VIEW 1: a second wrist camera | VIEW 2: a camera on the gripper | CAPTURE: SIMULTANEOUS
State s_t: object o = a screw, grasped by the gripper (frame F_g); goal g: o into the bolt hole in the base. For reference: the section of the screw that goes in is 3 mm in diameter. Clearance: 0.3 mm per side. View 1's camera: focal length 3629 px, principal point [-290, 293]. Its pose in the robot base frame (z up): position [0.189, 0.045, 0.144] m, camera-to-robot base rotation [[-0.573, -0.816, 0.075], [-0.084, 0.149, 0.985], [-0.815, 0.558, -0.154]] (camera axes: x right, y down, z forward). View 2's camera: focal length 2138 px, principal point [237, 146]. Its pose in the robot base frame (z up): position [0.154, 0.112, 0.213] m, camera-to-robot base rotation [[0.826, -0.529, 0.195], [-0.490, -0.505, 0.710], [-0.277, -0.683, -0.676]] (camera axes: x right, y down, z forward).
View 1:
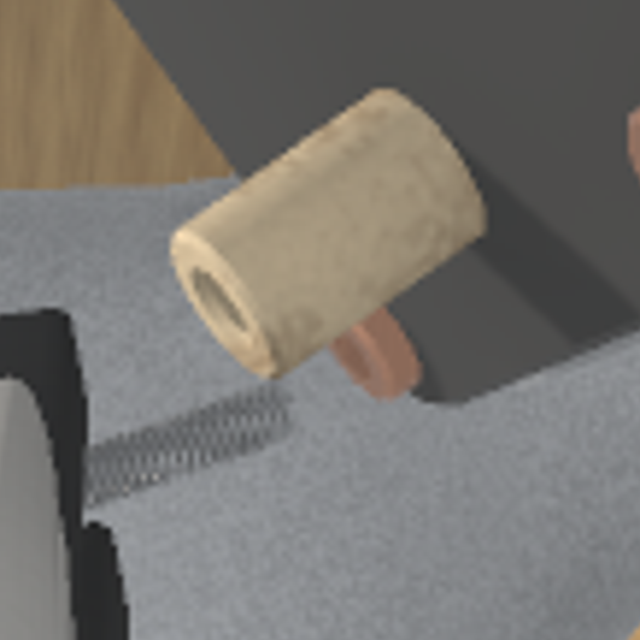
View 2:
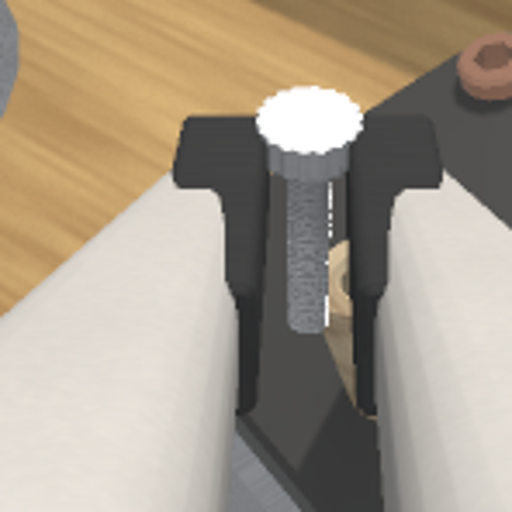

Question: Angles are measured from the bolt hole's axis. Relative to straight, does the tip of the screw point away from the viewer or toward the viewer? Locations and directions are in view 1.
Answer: away

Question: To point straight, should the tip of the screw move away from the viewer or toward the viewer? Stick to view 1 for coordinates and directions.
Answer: toward

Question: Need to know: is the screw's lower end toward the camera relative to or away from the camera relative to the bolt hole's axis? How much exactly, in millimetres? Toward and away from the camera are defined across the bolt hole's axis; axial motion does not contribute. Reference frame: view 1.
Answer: Toward, 1 mm

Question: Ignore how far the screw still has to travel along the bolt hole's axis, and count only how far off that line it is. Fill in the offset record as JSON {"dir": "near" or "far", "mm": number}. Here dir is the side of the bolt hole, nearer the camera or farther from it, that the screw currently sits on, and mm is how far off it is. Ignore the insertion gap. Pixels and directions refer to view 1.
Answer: {"dir": "near", "mm": 1}

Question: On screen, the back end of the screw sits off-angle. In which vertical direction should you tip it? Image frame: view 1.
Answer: Down

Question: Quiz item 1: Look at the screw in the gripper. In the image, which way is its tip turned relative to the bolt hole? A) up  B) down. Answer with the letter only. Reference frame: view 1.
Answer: B

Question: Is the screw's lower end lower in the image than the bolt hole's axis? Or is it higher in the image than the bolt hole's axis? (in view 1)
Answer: Lower

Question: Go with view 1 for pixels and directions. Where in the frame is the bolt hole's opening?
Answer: [221, 309]

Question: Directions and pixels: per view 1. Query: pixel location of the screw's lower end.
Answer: [286, 407]

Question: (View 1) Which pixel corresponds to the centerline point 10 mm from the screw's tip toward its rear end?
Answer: [93, 476]

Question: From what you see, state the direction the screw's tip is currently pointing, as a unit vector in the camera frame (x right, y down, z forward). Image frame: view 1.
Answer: [0.93, -0.31, 0.18]

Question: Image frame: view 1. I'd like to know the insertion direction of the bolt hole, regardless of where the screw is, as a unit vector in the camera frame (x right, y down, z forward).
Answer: [0.82, -0.56, 0.15]

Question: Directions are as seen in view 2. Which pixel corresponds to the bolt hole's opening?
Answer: [362, 274]

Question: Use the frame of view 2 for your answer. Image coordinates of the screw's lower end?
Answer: [308, 320]

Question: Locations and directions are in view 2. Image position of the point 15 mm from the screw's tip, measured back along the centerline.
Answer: [309, 163]

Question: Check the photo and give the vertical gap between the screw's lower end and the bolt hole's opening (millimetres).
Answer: 1 mm

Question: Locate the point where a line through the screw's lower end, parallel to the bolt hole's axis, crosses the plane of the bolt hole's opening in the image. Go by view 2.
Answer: [310, 325]

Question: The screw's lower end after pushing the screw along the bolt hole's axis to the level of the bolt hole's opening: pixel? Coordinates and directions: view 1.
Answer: [295, 401]
